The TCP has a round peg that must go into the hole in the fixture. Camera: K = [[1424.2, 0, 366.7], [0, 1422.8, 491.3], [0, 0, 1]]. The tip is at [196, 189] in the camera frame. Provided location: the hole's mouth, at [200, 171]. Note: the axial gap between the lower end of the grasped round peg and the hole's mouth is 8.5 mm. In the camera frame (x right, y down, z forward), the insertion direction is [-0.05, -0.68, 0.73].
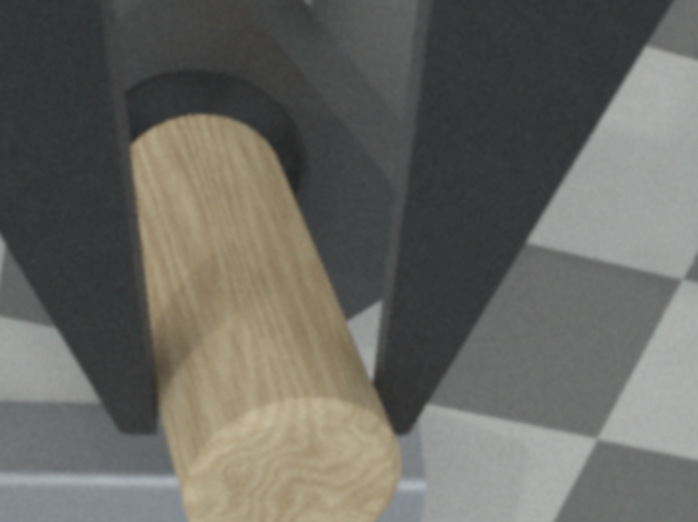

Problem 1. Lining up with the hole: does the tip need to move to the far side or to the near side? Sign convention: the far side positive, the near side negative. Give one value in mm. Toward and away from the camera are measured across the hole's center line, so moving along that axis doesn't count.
2.1
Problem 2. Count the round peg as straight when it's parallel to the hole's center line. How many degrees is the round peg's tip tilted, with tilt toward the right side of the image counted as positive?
-12°
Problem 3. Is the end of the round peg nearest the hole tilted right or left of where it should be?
left
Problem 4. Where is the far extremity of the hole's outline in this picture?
[194, 256]
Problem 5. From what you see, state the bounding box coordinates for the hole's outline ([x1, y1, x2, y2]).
[97, 76, 301, 257]
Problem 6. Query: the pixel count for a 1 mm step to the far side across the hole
6.3
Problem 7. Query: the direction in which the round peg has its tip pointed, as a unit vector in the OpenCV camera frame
[-0.26, -0.66, 0.70]
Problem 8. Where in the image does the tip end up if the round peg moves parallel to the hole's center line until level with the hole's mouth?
[198, 157]
